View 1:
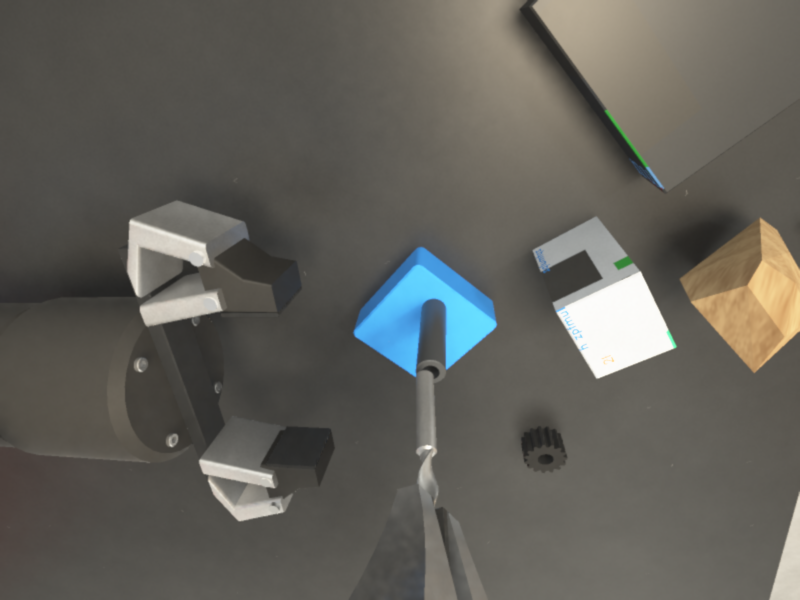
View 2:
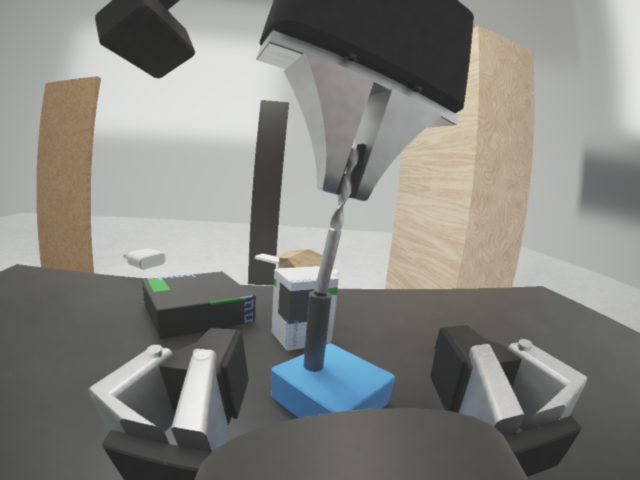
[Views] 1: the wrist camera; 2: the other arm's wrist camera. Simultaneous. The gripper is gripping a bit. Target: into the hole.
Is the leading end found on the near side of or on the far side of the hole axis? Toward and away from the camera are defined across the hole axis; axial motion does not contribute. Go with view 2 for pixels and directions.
near side
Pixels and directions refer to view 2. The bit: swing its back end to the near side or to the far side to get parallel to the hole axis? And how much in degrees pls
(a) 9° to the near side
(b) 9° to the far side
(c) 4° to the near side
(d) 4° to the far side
c
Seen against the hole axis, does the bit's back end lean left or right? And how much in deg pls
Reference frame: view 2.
right, 7°
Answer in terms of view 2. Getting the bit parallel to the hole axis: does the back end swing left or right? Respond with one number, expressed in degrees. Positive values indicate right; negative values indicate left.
-7
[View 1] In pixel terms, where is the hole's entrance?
(430, 372)
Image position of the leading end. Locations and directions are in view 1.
(424, 375)
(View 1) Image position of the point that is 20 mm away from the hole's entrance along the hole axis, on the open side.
(428, 416)
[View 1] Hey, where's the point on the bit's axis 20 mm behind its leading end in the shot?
(425, 425)
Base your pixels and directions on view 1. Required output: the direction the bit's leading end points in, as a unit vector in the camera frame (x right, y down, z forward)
[0.02, -0.63, 0.78]
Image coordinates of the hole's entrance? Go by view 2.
(320, 293)
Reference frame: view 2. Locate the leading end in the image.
(320, 292)
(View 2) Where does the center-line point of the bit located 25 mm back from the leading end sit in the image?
(333, 238)
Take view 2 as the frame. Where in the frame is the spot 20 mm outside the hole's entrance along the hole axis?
(324, 251)
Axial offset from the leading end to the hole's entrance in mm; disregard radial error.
1.5 mm
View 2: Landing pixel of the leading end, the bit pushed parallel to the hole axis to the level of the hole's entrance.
(320, 295)
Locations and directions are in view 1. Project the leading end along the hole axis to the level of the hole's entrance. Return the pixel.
(424, 372)
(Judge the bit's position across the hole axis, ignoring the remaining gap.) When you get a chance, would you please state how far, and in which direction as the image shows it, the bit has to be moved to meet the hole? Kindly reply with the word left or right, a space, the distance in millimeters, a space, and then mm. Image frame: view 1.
right 2.0 mm
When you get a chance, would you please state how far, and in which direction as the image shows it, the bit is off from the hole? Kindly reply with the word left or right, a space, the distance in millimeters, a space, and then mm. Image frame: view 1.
left 2.0 mm
